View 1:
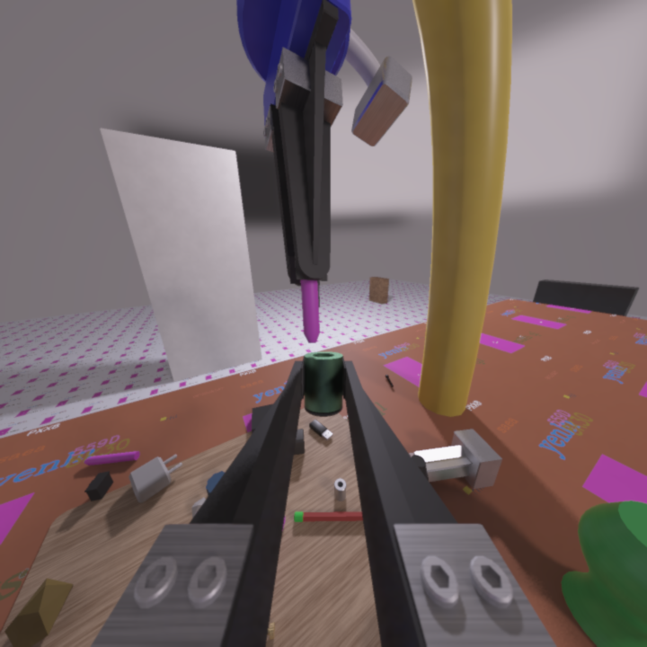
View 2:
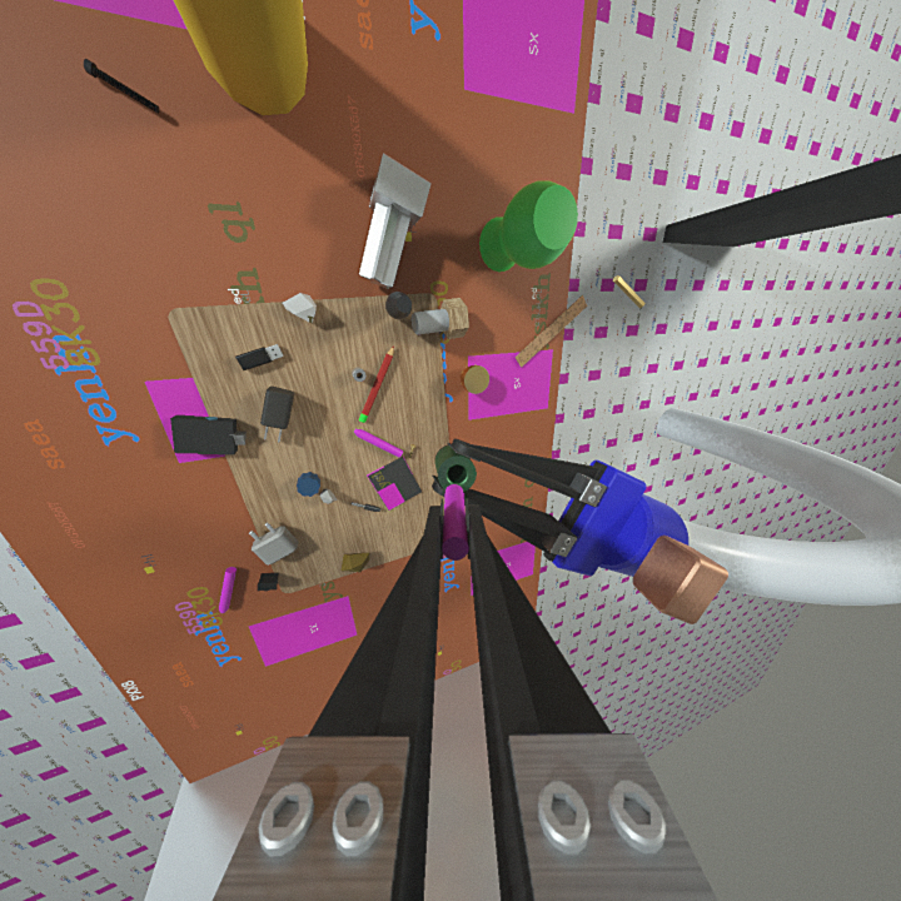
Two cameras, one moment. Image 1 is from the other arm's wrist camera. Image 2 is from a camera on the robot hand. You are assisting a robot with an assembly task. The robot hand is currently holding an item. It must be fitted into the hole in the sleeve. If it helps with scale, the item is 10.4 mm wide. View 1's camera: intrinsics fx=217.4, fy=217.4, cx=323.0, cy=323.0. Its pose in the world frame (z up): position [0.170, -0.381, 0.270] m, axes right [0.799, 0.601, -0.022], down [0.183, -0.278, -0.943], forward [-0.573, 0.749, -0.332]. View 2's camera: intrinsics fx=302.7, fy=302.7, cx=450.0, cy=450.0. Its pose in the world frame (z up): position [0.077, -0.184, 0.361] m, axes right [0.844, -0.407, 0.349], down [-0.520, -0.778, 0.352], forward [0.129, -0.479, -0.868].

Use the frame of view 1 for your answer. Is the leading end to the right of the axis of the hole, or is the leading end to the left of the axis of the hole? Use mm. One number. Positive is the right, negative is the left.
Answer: -7
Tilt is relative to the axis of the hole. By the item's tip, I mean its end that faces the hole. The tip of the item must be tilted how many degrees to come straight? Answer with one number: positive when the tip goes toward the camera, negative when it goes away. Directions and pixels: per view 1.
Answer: -6°
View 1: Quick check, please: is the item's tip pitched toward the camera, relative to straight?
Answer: Yes
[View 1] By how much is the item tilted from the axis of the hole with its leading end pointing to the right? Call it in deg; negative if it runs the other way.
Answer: +3
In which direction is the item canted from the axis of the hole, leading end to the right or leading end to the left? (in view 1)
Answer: Right
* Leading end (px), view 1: x=312, y=343
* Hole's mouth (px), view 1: x=323, y=355
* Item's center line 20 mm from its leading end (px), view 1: x=310, y=310
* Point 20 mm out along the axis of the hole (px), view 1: x=323, y=322
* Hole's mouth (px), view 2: x=457, y=474
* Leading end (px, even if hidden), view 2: x=454, y=488
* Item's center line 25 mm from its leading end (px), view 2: x=454, y=506
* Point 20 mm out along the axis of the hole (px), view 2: x=462, y=486
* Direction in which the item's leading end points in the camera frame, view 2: [0.00, -0.24, 0.97]
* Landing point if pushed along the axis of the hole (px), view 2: x=452, y=484
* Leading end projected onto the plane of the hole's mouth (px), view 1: x=312, y=355
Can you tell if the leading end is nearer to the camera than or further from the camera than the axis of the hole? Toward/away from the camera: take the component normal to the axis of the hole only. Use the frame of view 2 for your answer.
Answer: Further
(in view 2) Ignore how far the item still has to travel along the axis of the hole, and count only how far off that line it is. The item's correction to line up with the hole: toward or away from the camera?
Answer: Toward
